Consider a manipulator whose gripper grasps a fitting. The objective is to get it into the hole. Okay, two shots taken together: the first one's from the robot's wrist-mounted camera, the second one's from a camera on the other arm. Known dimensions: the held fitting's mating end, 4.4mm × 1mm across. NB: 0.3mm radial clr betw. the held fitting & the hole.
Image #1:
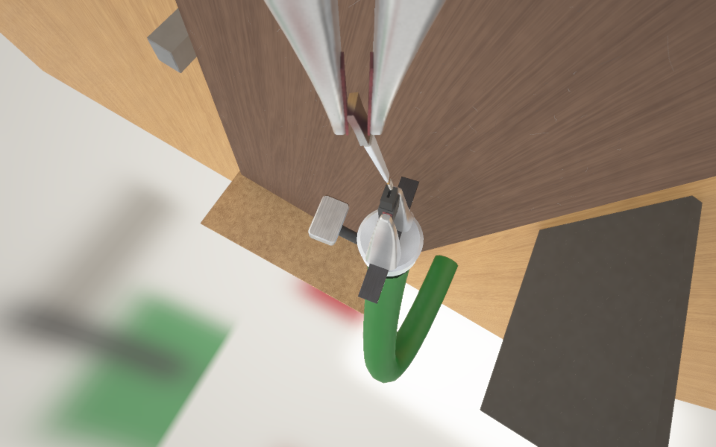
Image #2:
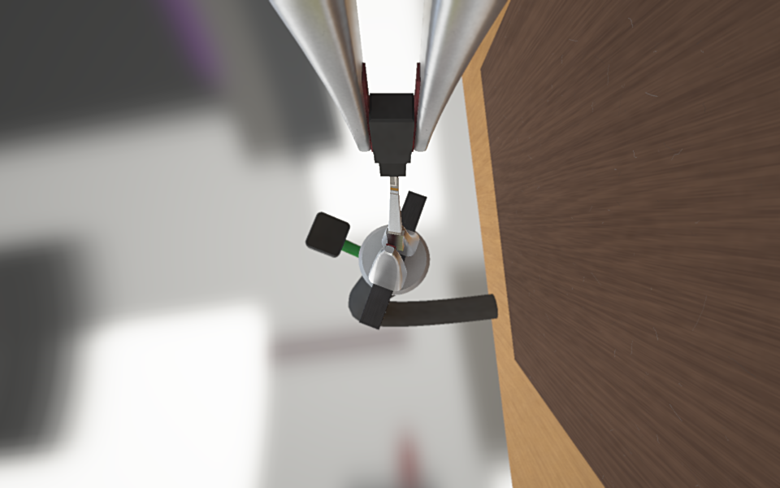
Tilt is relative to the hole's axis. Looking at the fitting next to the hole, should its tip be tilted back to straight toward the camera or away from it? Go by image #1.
Its tip should be tilted back away from the camera.
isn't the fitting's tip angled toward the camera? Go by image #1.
yes
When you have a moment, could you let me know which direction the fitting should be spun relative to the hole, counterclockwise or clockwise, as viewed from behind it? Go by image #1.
Clockwise
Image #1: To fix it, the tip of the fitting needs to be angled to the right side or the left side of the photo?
It needs to be angled to the left side.
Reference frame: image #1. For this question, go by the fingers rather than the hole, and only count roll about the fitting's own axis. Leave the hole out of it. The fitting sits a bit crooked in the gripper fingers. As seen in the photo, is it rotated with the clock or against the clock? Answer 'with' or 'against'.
with
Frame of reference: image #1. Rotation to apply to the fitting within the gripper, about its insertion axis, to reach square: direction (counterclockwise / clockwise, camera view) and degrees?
counterclockwise, 10.1°
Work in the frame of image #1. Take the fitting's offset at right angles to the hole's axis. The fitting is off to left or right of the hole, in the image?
Right
